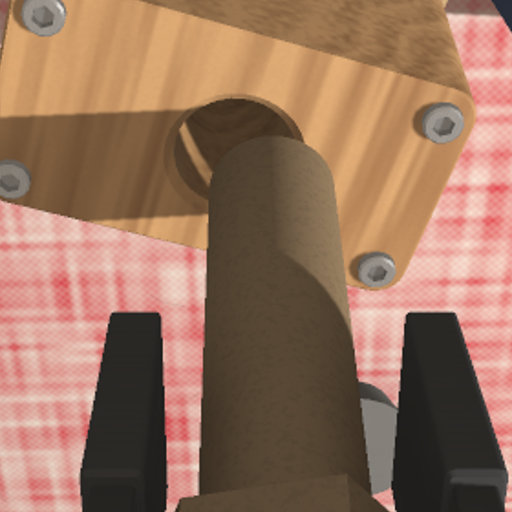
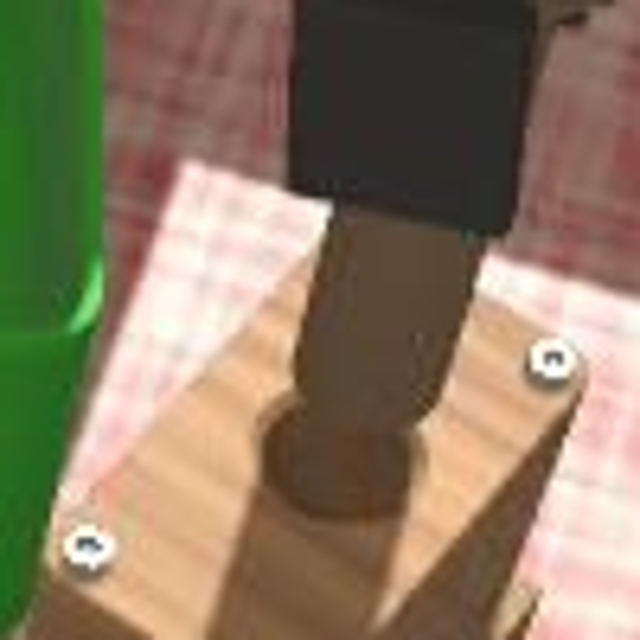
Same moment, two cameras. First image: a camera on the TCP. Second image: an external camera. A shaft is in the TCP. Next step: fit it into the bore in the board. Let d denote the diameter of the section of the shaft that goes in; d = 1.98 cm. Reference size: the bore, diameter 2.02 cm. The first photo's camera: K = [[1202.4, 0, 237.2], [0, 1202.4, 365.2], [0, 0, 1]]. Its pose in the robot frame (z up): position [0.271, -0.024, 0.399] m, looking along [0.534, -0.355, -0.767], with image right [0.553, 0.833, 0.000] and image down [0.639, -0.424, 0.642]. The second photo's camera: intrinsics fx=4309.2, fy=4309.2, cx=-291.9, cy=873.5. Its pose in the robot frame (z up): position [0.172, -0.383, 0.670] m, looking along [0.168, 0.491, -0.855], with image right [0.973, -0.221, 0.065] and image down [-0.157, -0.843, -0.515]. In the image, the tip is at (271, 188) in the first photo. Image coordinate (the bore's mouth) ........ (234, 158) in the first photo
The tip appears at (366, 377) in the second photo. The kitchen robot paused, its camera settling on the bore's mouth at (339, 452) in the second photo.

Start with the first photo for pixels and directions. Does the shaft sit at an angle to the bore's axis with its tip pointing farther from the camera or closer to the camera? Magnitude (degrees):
Farther, 1°
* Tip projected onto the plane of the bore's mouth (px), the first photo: (270, 159)
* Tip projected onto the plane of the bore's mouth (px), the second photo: (352, 419)
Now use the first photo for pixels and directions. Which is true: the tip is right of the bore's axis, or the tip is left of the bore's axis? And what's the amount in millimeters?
Right, 5.8 mm
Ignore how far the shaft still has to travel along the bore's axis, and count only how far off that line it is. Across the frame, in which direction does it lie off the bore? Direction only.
right
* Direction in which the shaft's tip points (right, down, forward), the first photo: [0.00, -0.63, 0.78]
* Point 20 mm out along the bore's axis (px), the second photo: (369, 357)
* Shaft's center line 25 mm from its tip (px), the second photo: (402, 252)
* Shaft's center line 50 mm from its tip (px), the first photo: (280, 391)
